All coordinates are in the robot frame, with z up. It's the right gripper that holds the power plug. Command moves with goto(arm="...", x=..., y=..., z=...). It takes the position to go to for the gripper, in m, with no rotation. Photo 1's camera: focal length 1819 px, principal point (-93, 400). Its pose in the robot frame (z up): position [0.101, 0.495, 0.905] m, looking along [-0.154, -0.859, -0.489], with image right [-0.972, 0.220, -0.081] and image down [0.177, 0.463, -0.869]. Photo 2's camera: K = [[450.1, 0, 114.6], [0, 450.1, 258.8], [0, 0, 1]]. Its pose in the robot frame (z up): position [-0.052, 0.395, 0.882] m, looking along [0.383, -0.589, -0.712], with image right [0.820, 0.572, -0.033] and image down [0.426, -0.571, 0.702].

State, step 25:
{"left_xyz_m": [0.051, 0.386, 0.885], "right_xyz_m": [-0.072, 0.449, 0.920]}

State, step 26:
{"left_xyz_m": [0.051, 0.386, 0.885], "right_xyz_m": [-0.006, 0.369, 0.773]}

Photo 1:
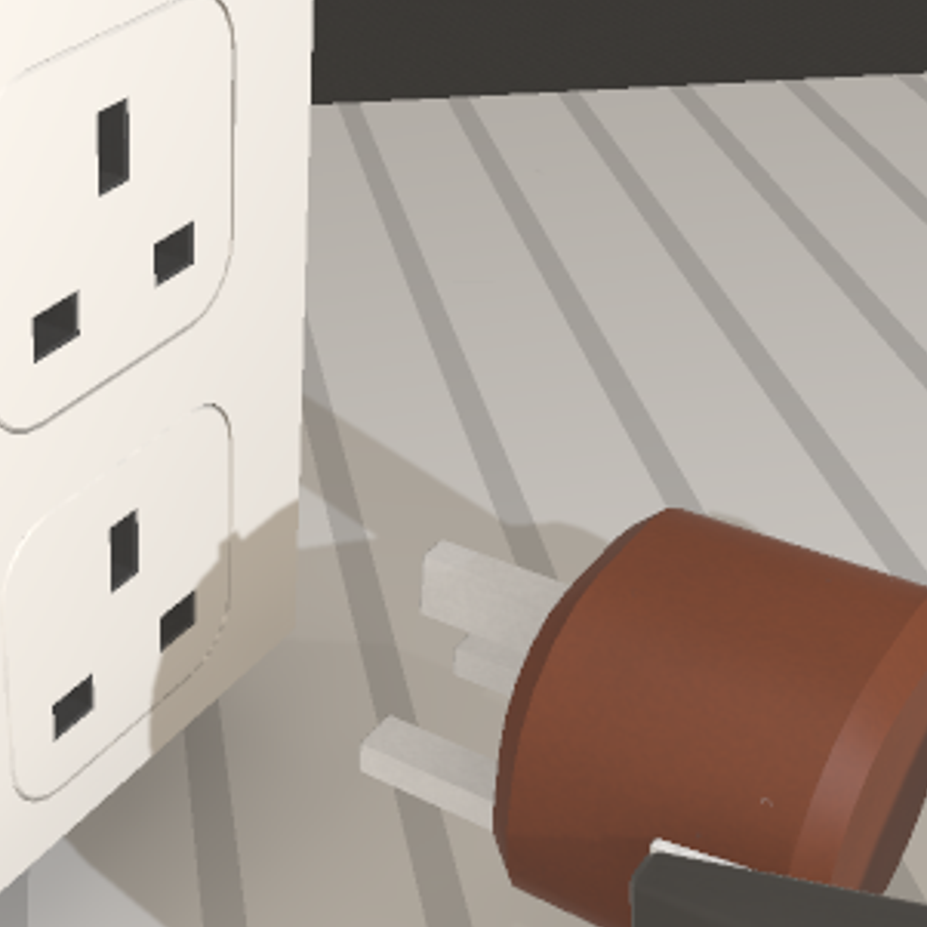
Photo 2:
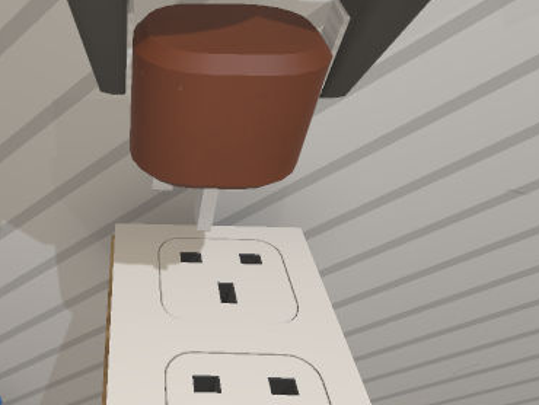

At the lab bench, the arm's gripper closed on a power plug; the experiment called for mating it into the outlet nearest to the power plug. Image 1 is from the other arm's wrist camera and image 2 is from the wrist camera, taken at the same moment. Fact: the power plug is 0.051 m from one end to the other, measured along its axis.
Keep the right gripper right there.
goto(arm="right", x=-0.006, y=0.369, z=0.773)
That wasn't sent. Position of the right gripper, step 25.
[-0.072, 0.449, 0.920]
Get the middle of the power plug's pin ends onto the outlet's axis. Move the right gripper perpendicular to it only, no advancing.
goto(arm="right", x=0.005, y=0.377, z=0.771)
